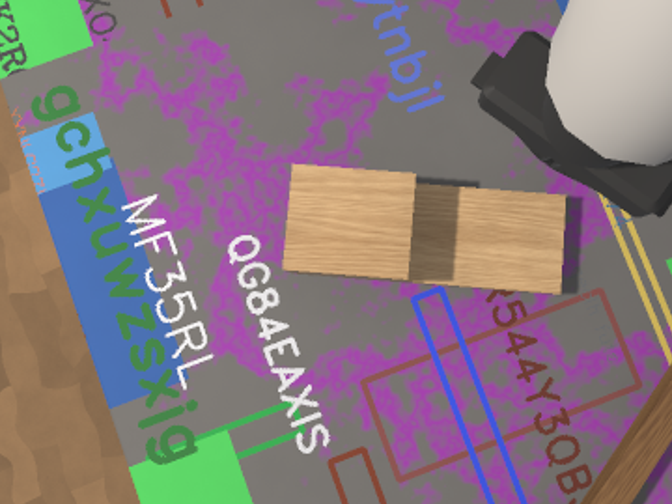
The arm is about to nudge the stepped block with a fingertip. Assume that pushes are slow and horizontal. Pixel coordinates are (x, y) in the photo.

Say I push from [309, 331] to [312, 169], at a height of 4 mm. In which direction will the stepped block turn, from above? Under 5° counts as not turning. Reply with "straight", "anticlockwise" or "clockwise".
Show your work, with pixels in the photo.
In the photo, it goes mostly up.
The center of mass is at [392, 230].
The push's line passes left of the center of mass.
Pushing up, left of the center of mass, turns it clockwise.
Answer: clockwise
